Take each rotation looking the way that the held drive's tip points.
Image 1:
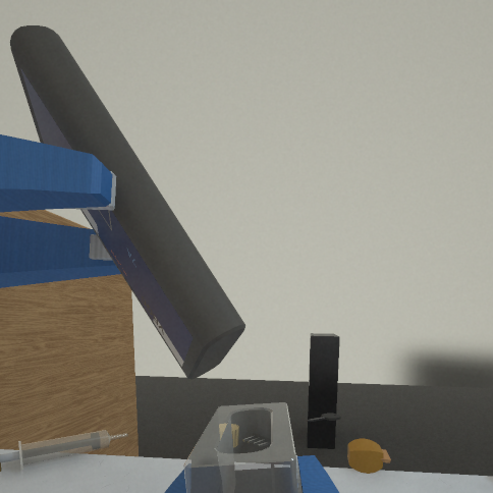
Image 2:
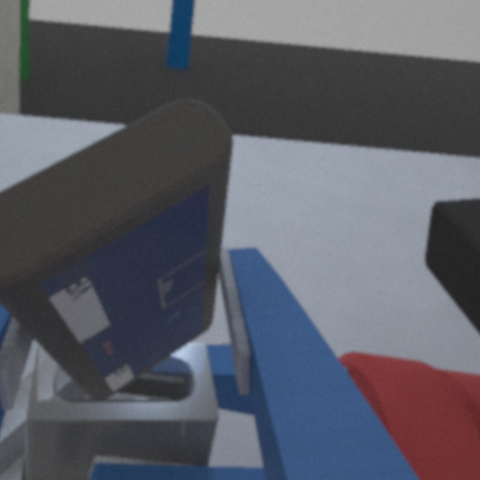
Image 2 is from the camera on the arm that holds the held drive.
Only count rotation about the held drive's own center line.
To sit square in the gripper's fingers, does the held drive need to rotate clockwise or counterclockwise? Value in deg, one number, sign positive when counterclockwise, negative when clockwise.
-29
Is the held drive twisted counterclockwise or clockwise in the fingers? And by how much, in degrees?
29 deg counterclockwise
